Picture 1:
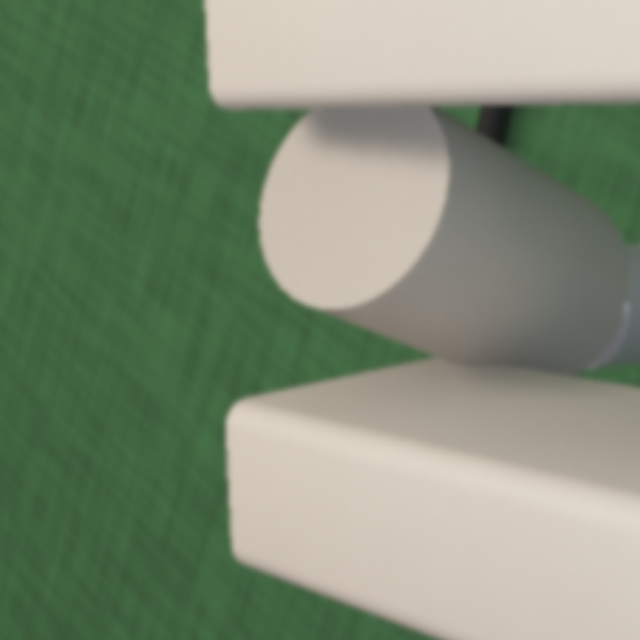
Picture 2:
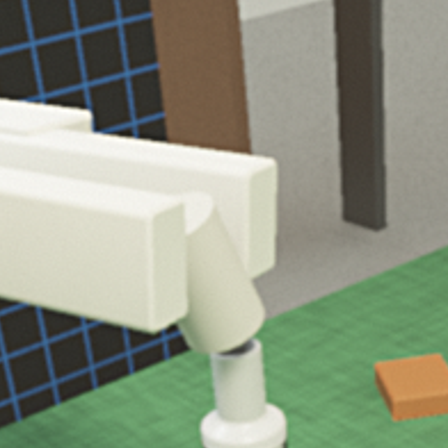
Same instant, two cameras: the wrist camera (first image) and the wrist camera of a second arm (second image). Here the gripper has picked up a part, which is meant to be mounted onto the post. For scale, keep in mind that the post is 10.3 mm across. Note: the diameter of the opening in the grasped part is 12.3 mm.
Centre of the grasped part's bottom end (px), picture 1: [541, 288]
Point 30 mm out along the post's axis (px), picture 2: [220, 202]
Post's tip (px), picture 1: [579, 307]
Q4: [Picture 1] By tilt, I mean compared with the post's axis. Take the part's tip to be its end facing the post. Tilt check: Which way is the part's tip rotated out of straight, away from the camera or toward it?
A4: The tip is rotated 12° away from the camera.
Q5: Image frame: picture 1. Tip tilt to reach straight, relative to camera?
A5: 12° toward the camera.
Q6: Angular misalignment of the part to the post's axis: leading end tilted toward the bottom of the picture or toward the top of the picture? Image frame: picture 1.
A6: Down
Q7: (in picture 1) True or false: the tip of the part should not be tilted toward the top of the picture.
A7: False
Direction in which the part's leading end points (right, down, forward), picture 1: [0.57, 0.39, 0.72]
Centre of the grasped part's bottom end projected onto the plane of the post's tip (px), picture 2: [228, 350]
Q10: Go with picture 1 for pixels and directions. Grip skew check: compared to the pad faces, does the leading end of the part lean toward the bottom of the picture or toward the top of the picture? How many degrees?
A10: Down, 23 degrees
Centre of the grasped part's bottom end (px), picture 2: [226, 327]
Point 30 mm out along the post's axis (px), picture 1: [302, 325]
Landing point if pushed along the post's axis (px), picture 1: [582, 285]
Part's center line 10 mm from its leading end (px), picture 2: [206, 287]
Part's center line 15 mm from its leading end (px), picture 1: [439, 237]
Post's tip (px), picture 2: [235, 347]
